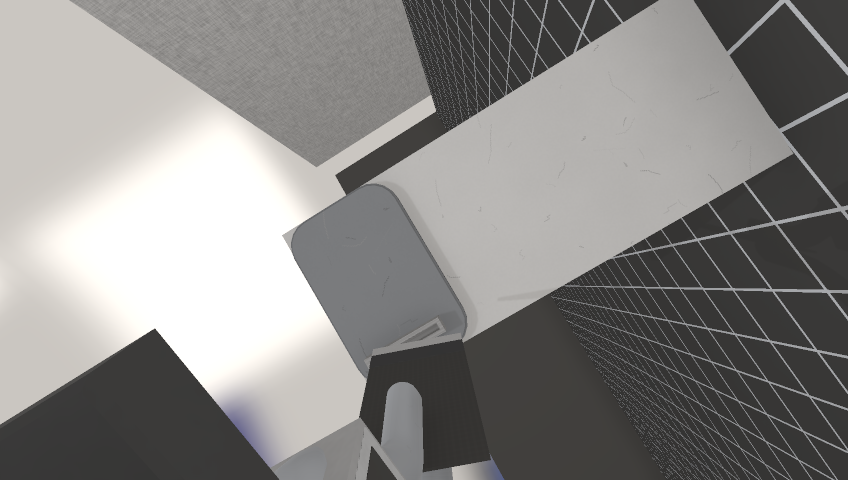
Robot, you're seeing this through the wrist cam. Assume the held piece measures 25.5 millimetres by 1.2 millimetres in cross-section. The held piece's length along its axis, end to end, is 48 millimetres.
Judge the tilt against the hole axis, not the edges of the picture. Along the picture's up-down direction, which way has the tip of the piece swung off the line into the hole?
Upward
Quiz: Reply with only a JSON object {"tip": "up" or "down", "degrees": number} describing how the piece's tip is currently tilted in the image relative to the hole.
{"tip": "up", "degrees": 12}
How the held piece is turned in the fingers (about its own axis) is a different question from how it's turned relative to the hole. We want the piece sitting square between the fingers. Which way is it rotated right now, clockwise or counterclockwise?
Right now it's rotated clockwise, by 20°.
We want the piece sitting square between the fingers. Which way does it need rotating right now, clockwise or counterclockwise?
It needs rotating counterclockwise, by 20°.
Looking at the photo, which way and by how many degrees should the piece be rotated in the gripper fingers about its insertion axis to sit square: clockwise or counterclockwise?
counterclockwise, 20°
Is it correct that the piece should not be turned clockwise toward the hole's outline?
Yes
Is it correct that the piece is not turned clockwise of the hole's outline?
No
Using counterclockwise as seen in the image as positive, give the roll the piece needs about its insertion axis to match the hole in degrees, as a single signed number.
20
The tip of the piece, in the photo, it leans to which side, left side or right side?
left
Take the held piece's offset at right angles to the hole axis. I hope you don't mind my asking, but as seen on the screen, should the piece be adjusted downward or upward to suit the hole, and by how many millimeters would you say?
Downward, 6.8 mm
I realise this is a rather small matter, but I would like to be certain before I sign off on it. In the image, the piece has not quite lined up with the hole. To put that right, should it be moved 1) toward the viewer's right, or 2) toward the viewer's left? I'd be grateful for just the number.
2
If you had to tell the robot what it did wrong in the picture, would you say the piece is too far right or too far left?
I'd say it's too far right.
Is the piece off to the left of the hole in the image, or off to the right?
It's off to the right.
